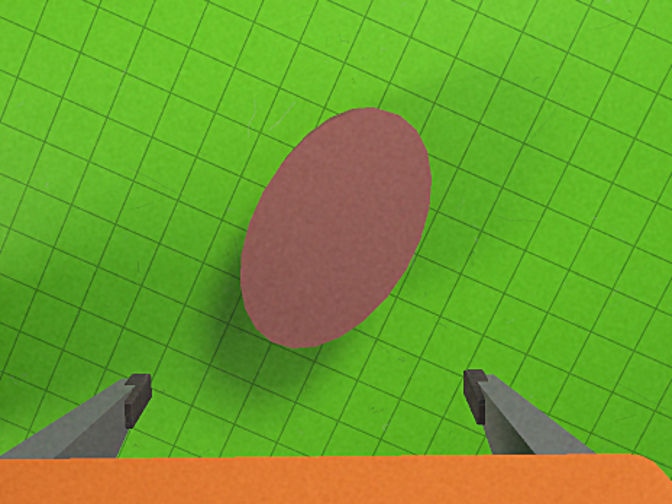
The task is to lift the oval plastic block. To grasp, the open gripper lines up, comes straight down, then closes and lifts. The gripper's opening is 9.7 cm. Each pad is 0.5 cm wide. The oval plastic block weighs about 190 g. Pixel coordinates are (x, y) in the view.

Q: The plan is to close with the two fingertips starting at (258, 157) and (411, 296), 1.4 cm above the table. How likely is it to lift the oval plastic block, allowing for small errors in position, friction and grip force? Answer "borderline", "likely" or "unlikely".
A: likely
